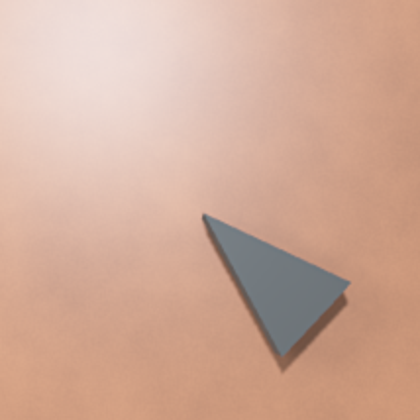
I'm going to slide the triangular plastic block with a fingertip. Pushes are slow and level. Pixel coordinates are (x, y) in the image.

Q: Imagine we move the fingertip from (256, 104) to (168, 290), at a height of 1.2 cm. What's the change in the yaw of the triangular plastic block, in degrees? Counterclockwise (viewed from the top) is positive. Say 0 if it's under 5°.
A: 48
